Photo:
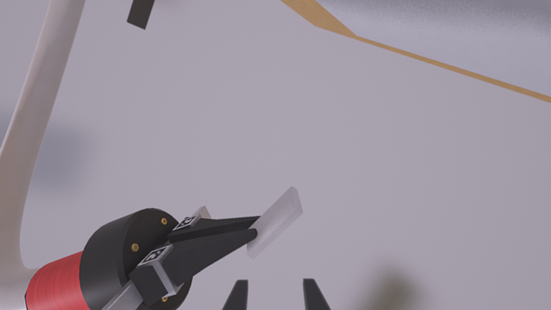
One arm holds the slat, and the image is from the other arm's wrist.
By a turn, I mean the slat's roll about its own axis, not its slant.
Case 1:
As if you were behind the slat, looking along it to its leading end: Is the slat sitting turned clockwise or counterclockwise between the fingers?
clockwise

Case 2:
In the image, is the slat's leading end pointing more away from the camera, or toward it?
toward
